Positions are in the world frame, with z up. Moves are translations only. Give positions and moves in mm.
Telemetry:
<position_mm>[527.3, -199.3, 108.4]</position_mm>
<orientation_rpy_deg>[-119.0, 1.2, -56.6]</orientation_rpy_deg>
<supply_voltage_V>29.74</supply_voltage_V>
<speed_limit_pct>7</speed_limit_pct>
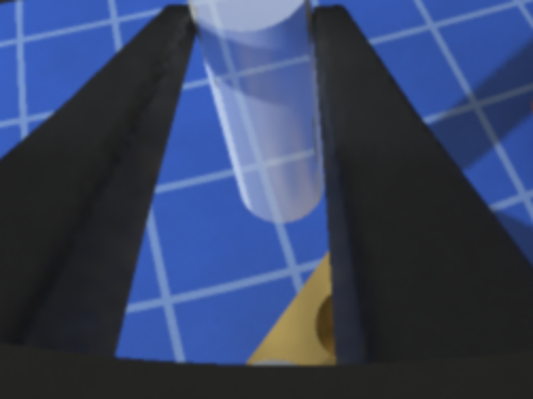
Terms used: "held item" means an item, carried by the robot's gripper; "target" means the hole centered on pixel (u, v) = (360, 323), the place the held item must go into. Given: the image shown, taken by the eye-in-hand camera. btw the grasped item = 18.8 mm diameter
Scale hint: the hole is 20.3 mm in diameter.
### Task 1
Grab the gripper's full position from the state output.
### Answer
[527.3, -199.3, 108.4]
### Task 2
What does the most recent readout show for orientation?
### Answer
[-119.0, 1.2, -56.6]
